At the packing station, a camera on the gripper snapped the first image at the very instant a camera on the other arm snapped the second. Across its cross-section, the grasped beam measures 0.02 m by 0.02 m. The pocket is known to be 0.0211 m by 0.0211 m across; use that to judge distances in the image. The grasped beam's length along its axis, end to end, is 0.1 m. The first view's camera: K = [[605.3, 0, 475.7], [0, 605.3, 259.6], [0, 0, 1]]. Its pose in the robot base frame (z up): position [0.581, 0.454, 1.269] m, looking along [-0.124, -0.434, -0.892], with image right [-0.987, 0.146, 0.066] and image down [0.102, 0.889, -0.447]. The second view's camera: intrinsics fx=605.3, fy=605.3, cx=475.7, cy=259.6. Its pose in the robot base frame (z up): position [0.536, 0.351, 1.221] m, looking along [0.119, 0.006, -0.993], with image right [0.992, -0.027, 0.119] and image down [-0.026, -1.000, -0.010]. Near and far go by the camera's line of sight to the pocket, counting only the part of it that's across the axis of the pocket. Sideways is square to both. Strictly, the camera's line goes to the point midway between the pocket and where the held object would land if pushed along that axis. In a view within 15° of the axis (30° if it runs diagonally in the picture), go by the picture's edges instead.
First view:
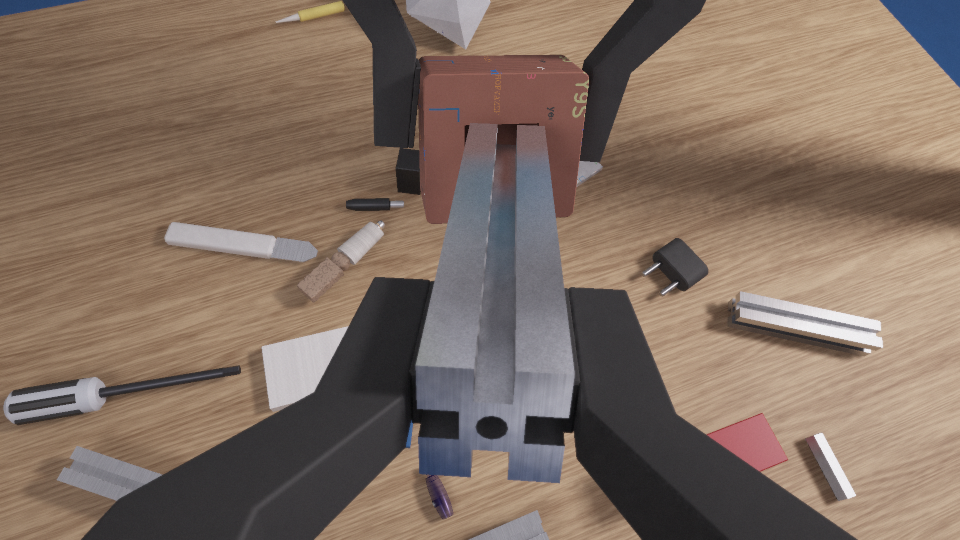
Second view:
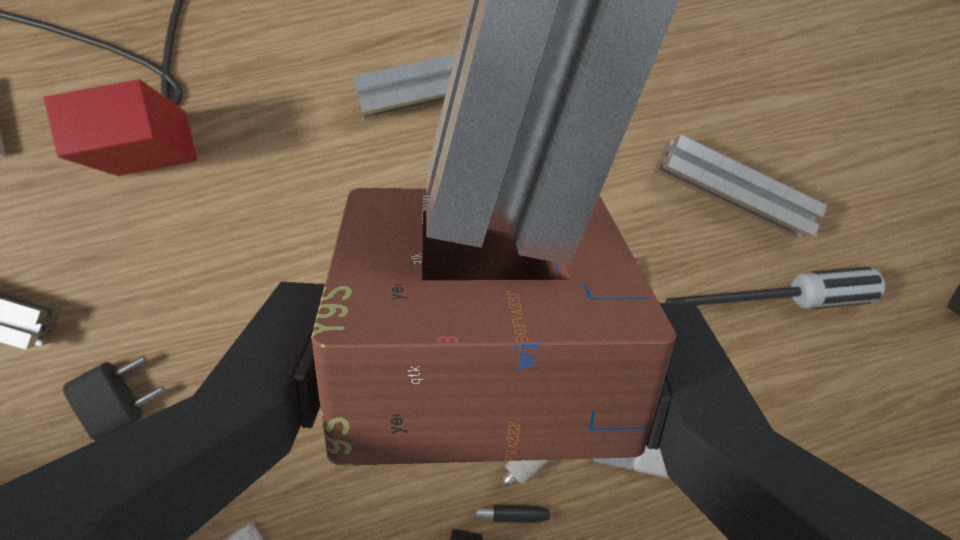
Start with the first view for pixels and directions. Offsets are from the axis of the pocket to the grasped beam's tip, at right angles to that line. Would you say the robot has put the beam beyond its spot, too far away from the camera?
No

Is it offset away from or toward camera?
Toward

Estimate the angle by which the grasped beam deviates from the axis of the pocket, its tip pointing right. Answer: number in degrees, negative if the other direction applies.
+11

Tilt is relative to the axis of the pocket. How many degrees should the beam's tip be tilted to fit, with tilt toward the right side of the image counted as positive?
-11°

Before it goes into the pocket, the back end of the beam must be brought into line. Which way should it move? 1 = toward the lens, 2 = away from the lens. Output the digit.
2

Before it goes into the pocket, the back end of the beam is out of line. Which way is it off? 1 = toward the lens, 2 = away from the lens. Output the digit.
1

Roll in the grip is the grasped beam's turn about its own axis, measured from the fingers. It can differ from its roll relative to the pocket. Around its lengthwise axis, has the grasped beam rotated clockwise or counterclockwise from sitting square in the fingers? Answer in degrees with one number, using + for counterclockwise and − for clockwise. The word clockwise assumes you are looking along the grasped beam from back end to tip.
0

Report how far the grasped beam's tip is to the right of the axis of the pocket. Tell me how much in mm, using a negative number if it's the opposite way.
+1
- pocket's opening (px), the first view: [500, 159]
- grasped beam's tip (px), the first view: [505, 159]
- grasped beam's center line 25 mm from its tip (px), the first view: [503, 197]
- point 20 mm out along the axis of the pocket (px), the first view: [515, 188]
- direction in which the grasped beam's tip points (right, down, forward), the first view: [0.06, -0.50, 0.86]
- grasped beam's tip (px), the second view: [493, 215]
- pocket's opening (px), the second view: [490, 242]
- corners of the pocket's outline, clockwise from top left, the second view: [422, 210], [546, 211], [571, 279], [421, 280]
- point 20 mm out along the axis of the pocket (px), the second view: [498, 116]
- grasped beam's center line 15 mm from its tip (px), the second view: [523, 119]
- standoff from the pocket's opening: 6 mm
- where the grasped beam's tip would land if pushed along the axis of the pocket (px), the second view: [491, 250]
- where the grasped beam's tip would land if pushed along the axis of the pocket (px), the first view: [501, 152]

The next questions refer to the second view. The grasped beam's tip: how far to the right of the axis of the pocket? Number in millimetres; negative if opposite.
0
